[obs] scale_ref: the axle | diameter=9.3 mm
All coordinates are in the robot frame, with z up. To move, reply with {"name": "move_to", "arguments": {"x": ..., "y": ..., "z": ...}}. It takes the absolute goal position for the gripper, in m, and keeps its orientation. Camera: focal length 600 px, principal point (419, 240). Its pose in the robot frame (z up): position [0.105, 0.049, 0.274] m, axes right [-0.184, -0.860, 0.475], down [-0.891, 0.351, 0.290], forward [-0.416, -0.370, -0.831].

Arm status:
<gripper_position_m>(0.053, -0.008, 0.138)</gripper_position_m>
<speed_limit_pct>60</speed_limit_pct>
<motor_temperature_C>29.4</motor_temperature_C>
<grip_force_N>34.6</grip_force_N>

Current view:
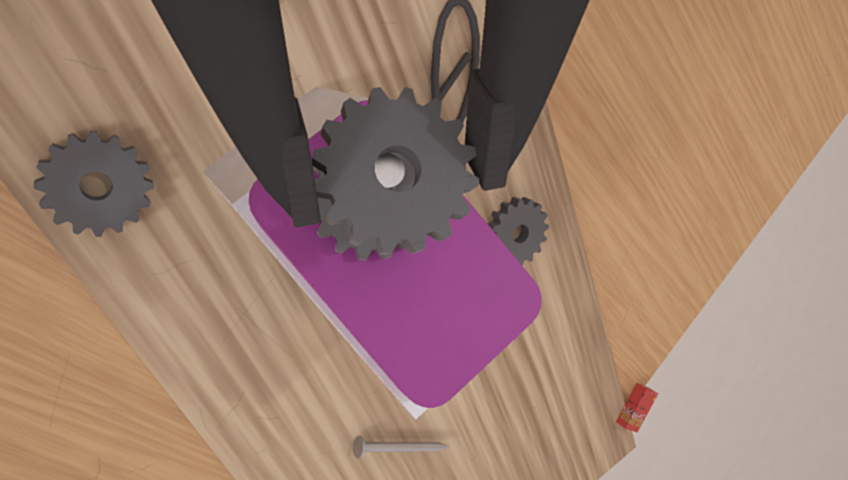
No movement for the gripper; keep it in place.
{"name": "move_to", "arguments": {"x": 0.053, "y": -0.008, "z": 0.138}}
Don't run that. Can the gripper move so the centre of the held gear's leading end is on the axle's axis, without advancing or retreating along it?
{"name": "move_to", "arguments": {"x": 0.055, "y": -0.008, "z": 0.137}}
